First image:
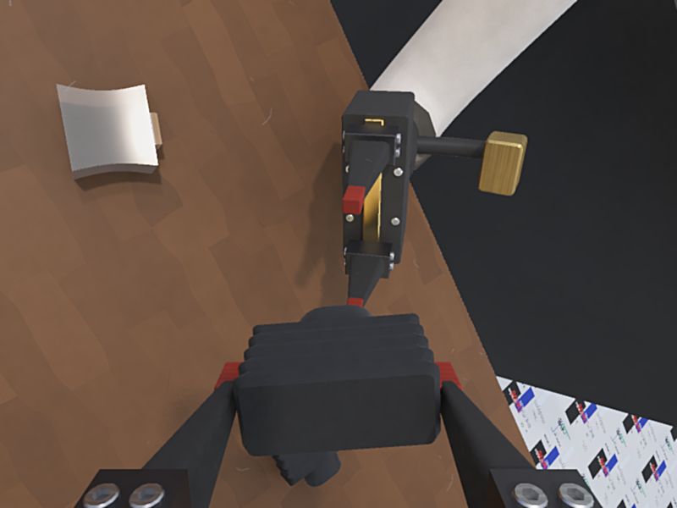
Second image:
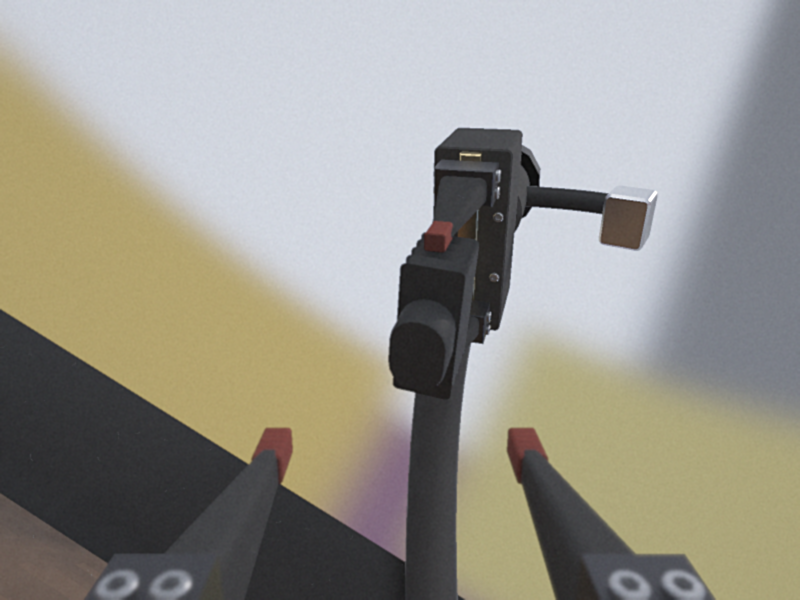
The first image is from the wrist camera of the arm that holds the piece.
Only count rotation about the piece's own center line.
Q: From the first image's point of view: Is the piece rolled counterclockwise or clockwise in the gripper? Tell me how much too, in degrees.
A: counterclockwise, 5°

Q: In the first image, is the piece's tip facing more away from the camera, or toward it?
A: away

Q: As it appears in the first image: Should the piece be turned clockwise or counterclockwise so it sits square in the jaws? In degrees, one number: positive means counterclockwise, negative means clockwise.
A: -5

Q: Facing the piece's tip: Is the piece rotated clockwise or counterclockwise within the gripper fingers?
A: clockwise

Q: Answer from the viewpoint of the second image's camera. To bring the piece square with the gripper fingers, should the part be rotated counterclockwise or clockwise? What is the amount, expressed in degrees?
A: counterclockwise, 5°
